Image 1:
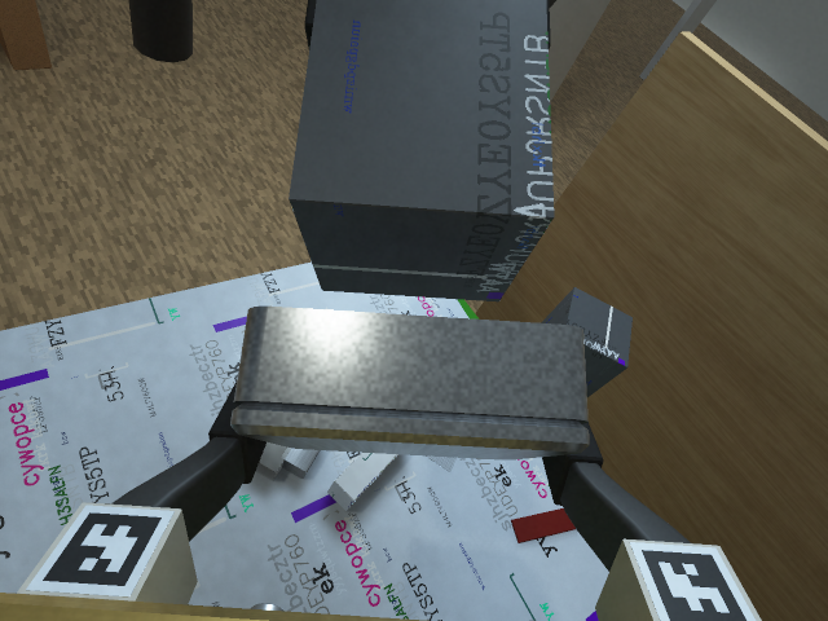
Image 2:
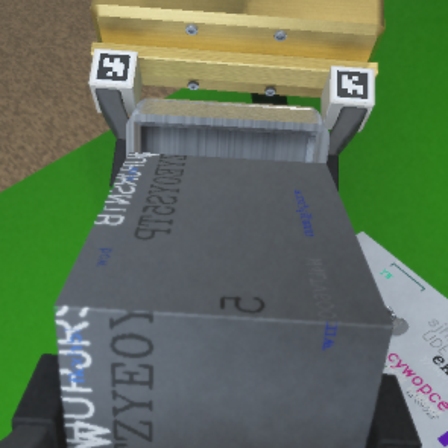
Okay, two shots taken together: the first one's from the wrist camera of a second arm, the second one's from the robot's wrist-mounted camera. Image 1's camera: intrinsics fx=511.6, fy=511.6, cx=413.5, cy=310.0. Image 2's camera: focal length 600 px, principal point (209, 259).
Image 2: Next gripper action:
It's lined up and straight, so slide it straight in.
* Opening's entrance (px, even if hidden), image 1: (411, 353)
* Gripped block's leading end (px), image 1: (415, 261)
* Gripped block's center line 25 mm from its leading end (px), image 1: (419, 181)
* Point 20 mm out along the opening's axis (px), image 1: (414, 281)
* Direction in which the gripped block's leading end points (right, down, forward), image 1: [-0.05, 0.95, -0.30]
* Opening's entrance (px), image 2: (222, 213)
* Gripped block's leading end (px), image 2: (221, 245)
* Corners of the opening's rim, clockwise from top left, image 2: (139, 127), (316, 137), (296, 289), (140, 280)
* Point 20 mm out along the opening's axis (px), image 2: (221, 238)
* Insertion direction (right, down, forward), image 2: [0.03, -0.47, 0.88]
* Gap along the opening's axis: 25.6 mm
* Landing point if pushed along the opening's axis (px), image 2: (223, 213)
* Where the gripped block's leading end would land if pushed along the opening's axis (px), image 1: (410, 353)
